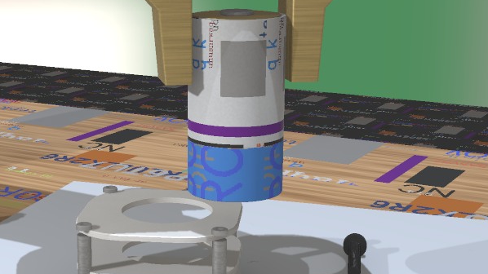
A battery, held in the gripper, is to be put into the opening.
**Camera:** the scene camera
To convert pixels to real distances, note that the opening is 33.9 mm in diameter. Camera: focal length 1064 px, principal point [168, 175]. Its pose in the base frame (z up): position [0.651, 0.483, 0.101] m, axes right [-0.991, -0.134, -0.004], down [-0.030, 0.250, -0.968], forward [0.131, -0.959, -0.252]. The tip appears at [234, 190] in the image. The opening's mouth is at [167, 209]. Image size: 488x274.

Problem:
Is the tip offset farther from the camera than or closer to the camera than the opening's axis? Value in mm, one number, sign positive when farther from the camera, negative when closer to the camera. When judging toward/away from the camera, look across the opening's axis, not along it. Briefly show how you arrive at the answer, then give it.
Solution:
Tip at [234, 190], opening at [167, 209]
Gap along the axis ≈ 13.1 mm
Pushed straight in, it lands at [234, 225]
Its miss has a component of 15.8 px closer to the camera
Scale that way ≈ 0.8 px/mm
Offset = 15.8 / 0.8 = 19.8 mm
=> -19.8
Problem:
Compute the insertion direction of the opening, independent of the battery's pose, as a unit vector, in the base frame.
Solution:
[0.00, 0.00, -1.00]
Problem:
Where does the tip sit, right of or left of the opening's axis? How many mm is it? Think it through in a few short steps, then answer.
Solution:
Tip at [234, 190], opening at [167, 209]
Gap along the axis ≈ 13.1 mm
Pushed straight in, it lands at [234, 225]
Its miss has a component of 67.3 px right
Scale that way ≈ 2.77 px/mm
Offset = 67.3 / 2.77 = 24.3 mm
=> Right, 24.3 mm
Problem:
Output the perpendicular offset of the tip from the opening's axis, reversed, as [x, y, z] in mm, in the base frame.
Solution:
[26.2, -17.0, 0.0]
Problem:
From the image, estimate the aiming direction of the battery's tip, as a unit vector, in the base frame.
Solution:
[0.00, 0.00, -1.00]
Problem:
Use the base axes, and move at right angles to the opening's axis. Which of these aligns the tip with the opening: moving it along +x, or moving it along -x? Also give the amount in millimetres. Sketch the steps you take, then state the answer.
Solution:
Move right ≈ -24.3 mm, along [-0.99, -0.11, 0.00]
Move farther from the camera ≈ 19.7 mm, along [0.11, -0.99, 0.00]
x: -24.3 × -0.99 + 19.7 × 0.11 = 26.2 mm
=> +x, 26.2 mm
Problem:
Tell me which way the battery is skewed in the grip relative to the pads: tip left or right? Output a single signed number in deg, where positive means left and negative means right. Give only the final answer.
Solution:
0
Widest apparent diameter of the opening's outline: 91 px
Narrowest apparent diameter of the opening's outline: 26 px
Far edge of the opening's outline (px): [168, 197]
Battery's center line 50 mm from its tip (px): [236, 47]
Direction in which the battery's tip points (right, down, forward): [0.00, 0.97, 0.25]
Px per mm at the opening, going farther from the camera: 0.8
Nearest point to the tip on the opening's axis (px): [166, 175]
